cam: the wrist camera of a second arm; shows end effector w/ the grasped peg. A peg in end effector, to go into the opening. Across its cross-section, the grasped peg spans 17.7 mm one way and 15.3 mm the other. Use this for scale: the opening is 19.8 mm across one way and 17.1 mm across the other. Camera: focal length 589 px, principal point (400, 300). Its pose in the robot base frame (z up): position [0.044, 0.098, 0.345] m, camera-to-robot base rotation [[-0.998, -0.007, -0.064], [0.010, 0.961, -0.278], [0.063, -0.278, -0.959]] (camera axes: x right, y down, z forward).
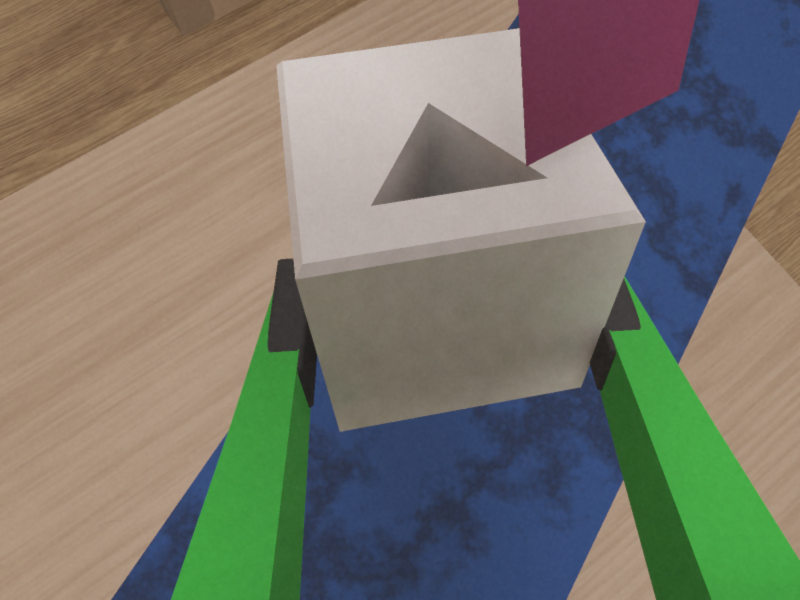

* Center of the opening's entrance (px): (448, 159)
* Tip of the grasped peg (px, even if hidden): (574, 106)
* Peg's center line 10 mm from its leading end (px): (578, 24)
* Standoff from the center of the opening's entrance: 5.4 mm
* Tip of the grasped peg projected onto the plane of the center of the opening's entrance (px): (565, 147)
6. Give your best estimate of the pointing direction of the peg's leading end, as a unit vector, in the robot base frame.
[-0.27, 0.24, -0.93]
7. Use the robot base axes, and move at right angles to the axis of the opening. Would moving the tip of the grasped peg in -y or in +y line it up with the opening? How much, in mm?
1.2 mm +y
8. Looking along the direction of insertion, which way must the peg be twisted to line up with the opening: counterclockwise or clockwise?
clockwise
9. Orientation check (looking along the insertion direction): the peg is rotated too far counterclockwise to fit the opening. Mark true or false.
True
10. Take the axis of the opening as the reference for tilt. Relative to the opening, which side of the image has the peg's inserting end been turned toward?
Right
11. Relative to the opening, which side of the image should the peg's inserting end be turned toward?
Left
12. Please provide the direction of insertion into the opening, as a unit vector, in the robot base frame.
[-0.10, 0.37, -0.92]
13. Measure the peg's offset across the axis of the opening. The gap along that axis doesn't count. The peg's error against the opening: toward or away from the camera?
Away
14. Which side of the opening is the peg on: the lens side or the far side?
the far side
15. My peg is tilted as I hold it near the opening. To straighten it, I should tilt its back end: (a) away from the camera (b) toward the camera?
a
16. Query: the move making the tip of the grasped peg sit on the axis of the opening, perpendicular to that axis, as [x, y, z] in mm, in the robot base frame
[13.4, 1.2, -1.0]
